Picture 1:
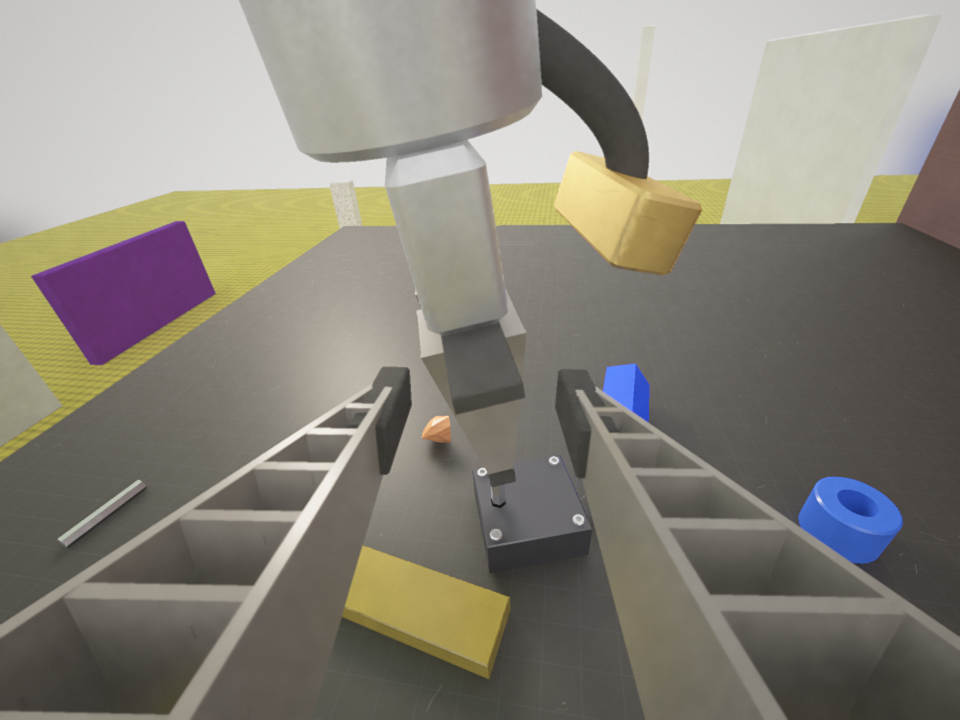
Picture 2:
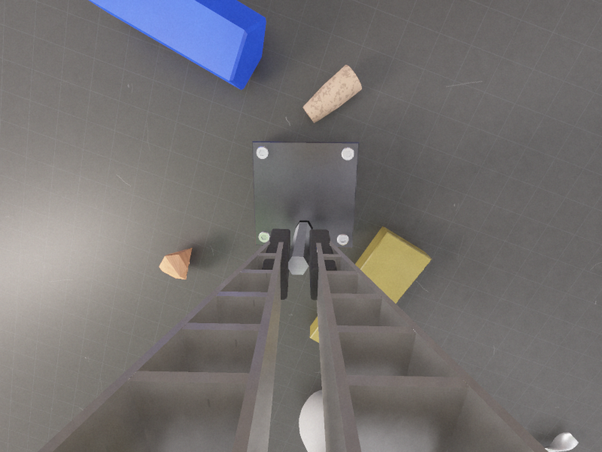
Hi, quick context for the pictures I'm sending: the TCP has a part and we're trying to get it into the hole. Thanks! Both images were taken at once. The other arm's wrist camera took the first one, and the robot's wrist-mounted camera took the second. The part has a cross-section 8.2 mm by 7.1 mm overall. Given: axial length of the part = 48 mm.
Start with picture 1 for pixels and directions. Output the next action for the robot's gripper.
It's lined up and straight, so slide it straight in.
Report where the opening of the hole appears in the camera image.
[498, 501]
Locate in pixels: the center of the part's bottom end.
[498, 499]
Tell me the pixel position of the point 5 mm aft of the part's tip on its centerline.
[498, 493]
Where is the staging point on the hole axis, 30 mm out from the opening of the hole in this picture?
[496, 463]
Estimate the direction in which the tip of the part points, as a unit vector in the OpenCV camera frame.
[0.05, 0.83, 0.55]
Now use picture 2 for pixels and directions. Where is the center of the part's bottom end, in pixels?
[303, 228]
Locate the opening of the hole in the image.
[304, 227]
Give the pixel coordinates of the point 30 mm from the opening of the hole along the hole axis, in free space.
[301, 247]
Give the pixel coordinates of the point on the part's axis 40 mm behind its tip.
[298, 257]
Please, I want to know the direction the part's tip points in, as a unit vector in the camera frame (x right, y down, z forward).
[0.07, -0.27, 0.96]
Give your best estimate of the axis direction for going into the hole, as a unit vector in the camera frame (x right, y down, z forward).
[0.07, -0.27, 0.96]
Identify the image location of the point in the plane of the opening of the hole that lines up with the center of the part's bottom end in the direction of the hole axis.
[303, 227]
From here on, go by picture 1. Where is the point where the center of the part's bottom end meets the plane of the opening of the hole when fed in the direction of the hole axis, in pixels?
[498, 500]
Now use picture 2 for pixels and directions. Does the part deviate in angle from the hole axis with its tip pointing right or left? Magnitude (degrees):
0 degrees
